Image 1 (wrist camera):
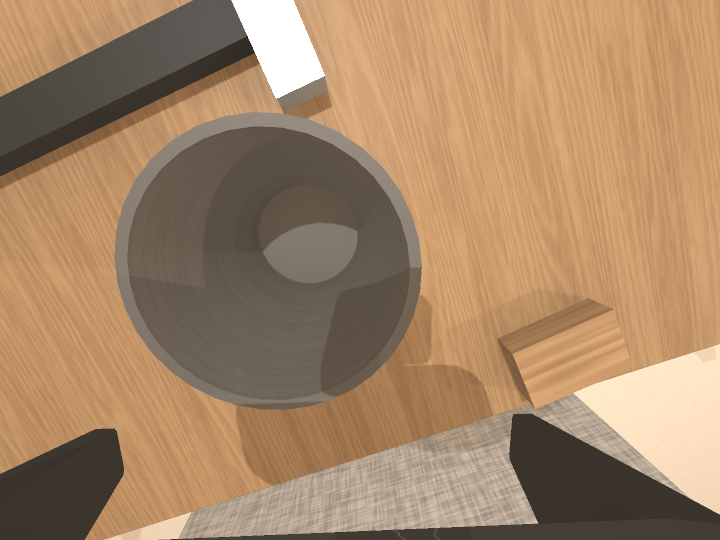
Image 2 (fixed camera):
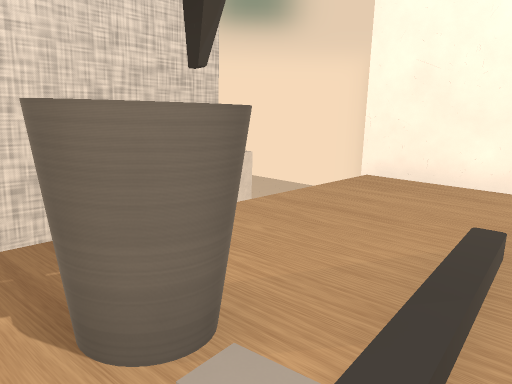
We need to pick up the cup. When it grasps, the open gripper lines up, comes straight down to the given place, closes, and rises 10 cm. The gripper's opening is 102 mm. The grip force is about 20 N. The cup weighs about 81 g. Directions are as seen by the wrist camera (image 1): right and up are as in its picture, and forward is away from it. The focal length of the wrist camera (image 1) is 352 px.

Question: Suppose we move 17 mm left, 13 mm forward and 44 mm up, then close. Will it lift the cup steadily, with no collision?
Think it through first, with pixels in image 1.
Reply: Open fingertips: [93, 279] and [437, 271]
Their height above the table: 95 mm
Way in: clear.
The fingers overlap it by 3 mm from their tips.
Width at the pads: 86 mm
Once gripped, the pads press on it head-on.
Weight: about 81 g
Center of mass: [297, 247], 6 mm horizontally from the middle of where it's gripped
The pads can hold that.
Answer: Yes

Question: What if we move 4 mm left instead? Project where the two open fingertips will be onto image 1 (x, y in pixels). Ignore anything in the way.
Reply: [105, 450] and [495, 435]

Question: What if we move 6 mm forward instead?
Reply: [135, 439] and [501, 426]

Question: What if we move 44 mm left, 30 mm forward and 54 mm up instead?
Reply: [53, 249] and [349, 242]

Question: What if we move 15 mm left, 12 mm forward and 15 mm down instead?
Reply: [96, 481] and [441, 467]

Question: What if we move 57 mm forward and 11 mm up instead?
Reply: [212, 353] and [453, 346]
